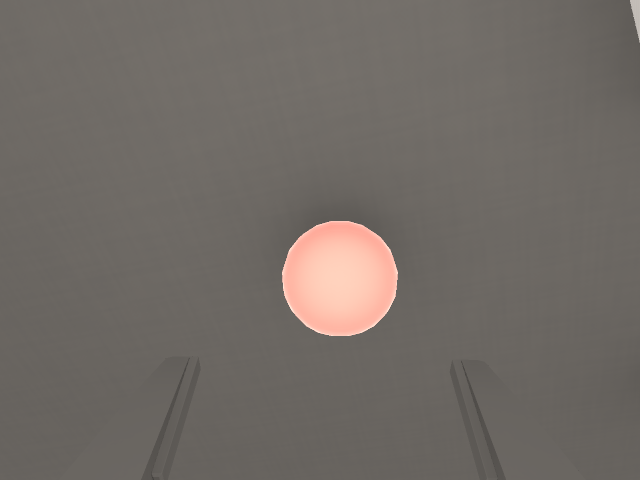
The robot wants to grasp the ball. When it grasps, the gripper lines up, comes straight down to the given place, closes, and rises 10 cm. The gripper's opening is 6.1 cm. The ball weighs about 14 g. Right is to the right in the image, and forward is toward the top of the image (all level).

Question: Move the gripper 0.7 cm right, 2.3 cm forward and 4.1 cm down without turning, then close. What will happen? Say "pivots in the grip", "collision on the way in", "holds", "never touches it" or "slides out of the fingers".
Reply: never touches it
